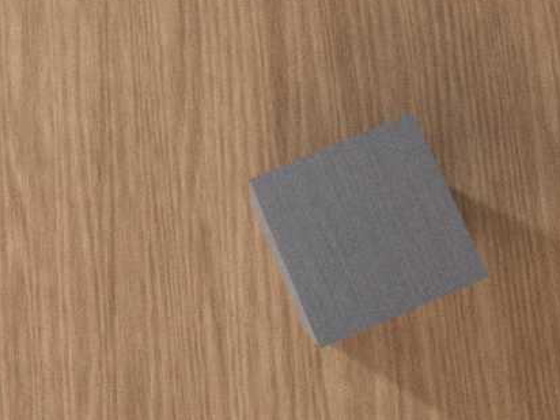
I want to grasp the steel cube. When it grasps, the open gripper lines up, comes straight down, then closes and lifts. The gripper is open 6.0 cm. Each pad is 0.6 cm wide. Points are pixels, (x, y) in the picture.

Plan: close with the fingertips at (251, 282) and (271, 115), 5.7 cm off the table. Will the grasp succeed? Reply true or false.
false
